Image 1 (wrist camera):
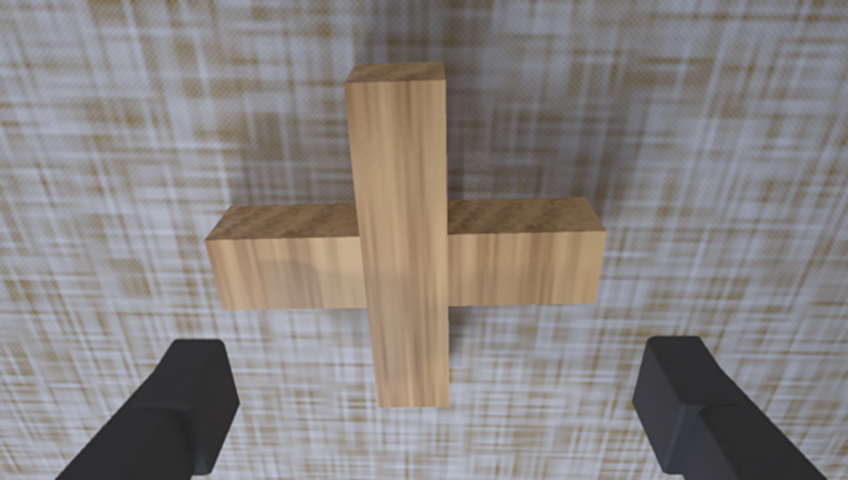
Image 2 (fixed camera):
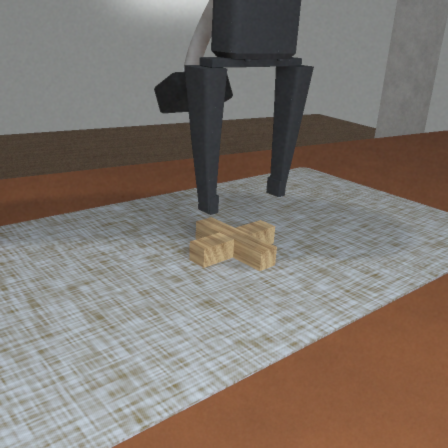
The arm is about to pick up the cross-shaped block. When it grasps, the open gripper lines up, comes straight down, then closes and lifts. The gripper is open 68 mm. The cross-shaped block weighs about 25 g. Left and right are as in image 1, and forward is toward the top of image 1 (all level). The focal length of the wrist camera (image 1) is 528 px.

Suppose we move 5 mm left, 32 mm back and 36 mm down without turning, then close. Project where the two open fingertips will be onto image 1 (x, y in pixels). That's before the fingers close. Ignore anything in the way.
(282, 365) and (546, 364)

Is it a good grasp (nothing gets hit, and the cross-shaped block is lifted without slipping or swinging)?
Yes.

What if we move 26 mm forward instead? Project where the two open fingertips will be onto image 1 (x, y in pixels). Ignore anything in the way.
(202, 241) and (673, 237)

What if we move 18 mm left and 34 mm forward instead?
(57, 186) and (551, 180)
